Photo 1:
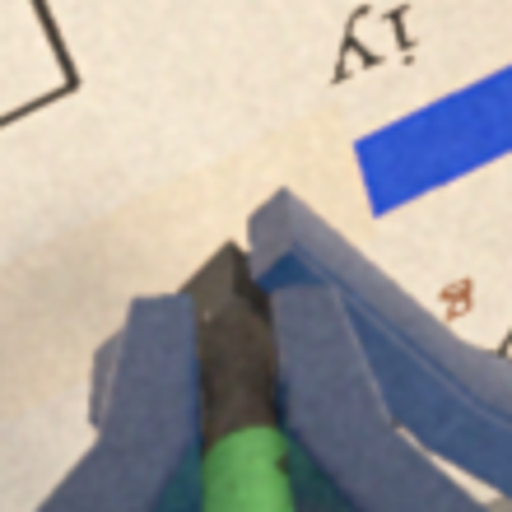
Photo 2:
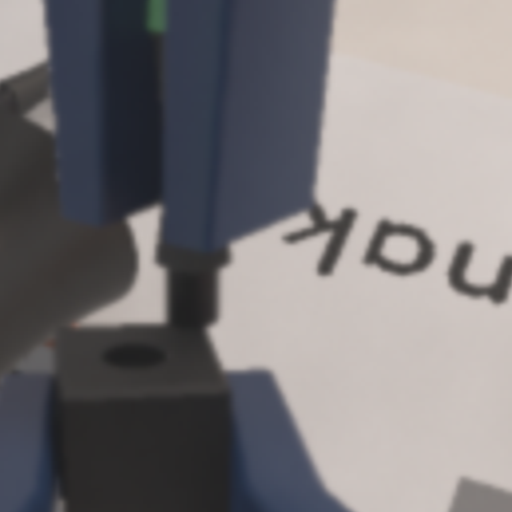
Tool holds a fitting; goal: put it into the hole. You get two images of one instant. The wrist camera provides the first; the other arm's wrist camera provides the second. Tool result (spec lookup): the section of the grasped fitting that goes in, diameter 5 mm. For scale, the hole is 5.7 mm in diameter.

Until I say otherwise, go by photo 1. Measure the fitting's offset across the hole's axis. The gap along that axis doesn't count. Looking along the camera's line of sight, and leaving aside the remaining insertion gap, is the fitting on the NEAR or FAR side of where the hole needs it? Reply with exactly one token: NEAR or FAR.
NEAR

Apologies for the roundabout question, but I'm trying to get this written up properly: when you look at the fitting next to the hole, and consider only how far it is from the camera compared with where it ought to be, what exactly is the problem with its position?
It's too close to the camera
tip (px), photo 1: x=232, y=322
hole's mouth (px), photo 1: x=247, y=419
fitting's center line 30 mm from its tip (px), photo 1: x=245, y=491
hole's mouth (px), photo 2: x=134, y=355
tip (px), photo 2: x=192, y=320
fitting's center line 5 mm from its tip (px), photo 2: x=192, y=268
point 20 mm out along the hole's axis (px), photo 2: x=132, y=131
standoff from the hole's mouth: 0.1 mm
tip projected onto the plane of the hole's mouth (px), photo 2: x=192, y=321
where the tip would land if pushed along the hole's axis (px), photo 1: x=232, y=321

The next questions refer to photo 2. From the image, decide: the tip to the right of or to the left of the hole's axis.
right
